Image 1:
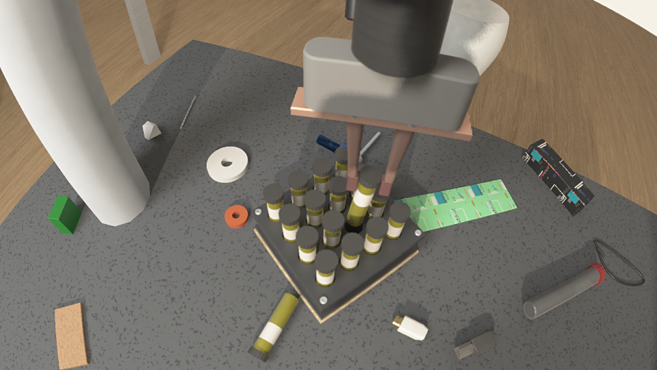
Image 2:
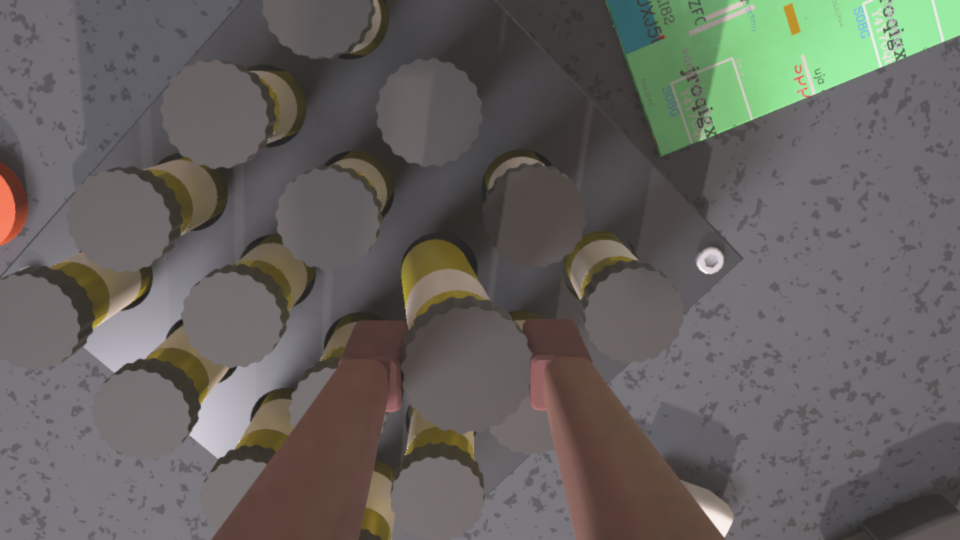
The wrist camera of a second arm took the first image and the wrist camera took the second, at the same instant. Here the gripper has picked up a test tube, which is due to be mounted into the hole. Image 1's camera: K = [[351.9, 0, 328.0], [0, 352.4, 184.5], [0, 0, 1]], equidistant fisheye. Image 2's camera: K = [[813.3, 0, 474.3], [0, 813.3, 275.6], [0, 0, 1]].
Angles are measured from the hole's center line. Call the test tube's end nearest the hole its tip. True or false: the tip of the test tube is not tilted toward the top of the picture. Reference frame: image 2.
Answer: True
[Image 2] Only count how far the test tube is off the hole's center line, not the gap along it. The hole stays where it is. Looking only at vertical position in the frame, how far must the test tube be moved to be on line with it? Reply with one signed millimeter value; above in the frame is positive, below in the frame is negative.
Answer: -1.5 mm
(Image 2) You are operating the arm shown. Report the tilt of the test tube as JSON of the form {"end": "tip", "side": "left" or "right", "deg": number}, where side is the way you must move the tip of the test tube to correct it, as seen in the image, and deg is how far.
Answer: {"end": "tip", "side": "right", "deg": 6}
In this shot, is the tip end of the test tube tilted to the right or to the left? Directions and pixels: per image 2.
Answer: It's tilted to the left.
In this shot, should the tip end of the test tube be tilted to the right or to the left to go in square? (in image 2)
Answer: It should be tilted to the right.
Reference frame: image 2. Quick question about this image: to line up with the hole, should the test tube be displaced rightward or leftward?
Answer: It should be displaced rightward.
